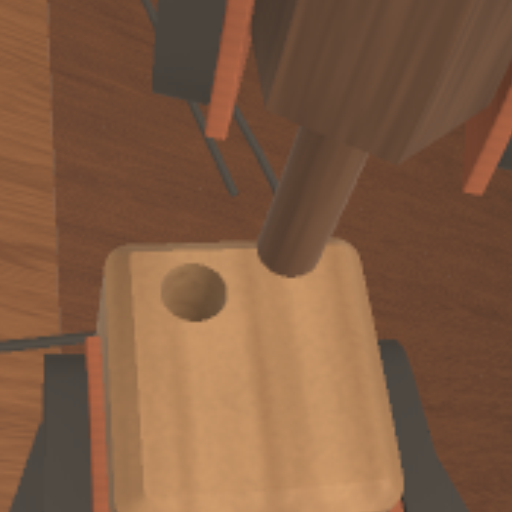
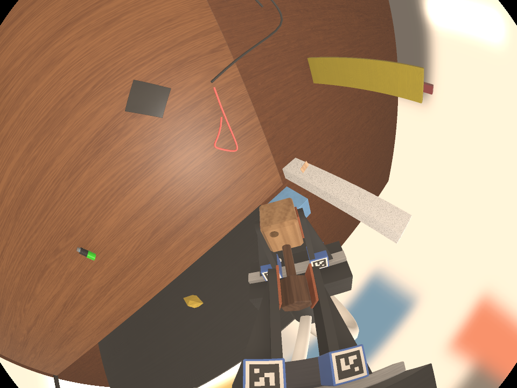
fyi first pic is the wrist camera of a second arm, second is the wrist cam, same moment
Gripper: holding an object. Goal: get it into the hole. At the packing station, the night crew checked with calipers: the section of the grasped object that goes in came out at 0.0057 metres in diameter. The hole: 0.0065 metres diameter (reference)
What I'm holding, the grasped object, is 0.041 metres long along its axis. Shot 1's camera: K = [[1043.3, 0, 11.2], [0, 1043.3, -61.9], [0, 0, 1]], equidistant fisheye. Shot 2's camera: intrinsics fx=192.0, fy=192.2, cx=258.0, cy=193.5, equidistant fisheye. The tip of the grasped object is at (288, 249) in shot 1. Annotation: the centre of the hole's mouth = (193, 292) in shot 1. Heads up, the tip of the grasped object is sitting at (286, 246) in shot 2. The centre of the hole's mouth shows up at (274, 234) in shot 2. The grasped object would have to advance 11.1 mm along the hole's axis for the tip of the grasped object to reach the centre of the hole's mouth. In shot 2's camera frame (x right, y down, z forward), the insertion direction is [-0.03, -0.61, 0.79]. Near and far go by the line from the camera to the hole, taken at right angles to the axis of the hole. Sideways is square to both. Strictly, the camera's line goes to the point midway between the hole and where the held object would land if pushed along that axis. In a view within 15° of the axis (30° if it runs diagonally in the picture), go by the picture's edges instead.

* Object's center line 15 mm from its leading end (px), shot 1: (331, 147)
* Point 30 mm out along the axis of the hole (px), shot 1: (246, 88)
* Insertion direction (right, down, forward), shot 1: [0.01, 0.75, 0.66]
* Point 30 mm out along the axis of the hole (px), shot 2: (278, 272)
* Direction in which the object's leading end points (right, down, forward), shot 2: [-0.06, -0.62, 0.78]
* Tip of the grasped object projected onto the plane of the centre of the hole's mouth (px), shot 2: (284, 234)
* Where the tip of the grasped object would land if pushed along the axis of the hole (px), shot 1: (264, 310)
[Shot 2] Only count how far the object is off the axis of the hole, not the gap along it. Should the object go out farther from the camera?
No
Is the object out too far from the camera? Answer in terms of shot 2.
Yes
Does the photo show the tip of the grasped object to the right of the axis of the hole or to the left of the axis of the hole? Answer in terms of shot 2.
Right
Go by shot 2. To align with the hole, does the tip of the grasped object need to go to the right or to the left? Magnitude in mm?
6.9 mm left
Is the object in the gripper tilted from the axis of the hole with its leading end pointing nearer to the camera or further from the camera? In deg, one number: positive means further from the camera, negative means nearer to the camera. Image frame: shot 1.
1.0
